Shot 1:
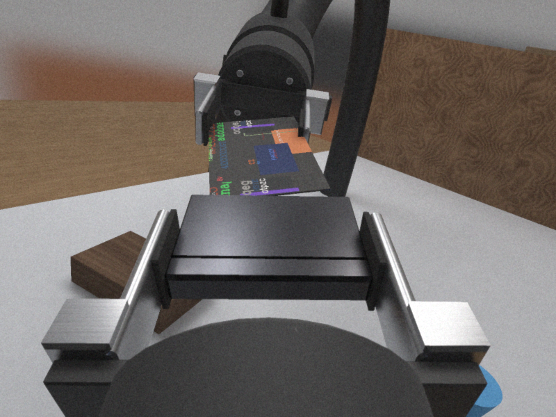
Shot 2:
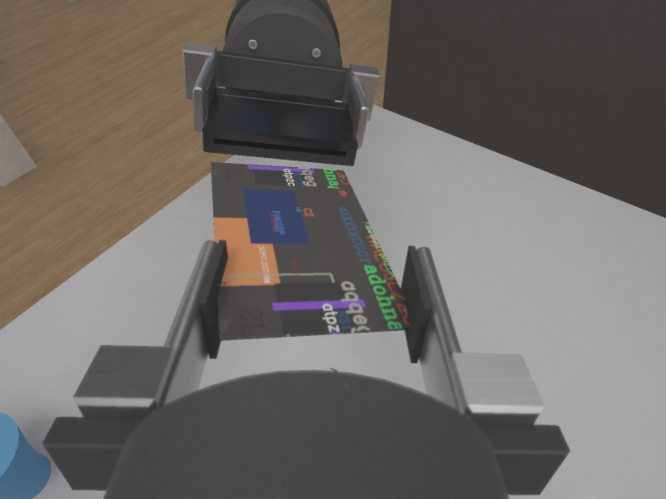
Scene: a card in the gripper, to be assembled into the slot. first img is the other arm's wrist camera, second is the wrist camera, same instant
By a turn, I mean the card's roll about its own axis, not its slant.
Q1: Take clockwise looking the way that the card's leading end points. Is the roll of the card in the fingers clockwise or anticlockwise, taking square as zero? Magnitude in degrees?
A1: clockwise, 9°
